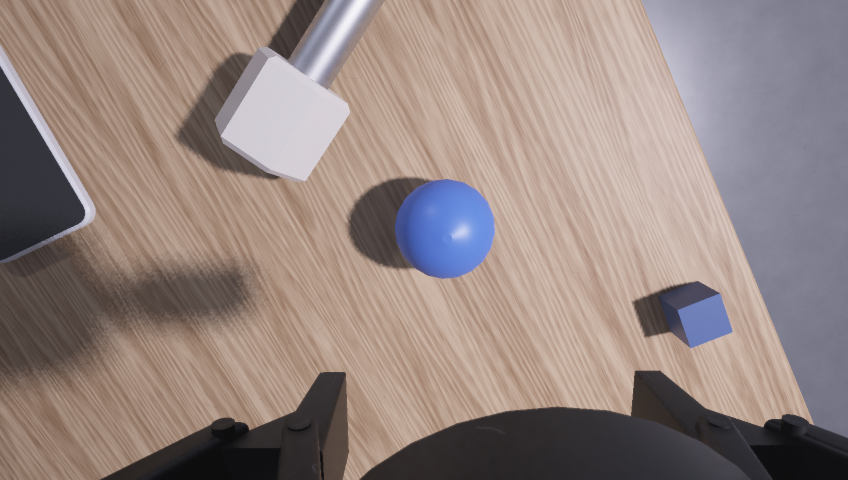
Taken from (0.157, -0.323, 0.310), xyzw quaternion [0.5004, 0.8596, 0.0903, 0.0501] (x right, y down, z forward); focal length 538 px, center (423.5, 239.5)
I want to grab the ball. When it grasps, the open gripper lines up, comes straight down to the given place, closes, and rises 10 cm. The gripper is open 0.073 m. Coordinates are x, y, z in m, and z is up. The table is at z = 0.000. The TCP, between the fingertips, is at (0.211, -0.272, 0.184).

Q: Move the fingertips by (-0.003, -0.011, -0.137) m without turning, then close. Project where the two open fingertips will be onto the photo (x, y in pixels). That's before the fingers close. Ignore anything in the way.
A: (368, 256) and (513, 256)

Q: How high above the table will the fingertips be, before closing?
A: 0.047 m

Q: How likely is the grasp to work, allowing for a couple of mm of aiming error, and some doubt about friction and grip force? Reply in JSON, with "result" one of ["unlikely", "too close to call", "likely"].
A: {"result": "unlikely"}

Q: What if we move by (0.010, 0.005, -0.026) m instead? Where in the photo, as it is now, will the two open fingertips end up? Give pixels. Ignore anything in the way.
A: (357, 402) and (593, 400)

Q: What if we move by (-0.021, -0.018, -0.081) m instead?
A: (358, 243) and (543, 242)

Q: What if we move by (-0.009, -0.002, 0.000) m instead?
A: (356, 383) and (644, 381)

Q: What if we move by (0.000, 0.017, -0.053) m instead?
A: (409, 357) and (614, 356)
